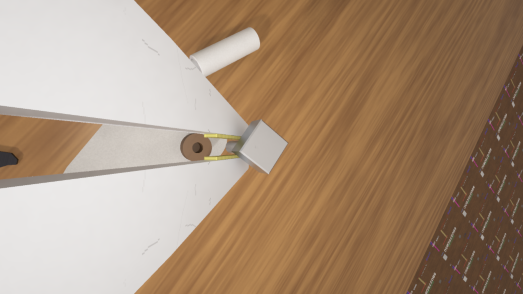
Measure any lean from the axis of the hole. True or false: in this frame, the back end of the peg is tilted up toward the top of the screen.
True
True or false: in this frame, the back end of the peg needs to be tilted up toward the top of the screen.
False
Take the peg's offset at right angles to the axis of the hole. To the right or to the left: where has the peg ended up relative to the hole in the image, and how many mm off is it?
To the right, 8 mm
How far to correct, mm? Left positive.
8 mm
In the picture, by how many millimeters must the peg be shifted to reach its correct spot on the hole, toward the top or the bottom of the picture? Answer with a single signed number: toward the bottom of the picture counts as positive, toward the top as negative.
+2 mm
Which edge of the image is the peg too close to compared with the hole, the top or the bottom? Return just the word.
top
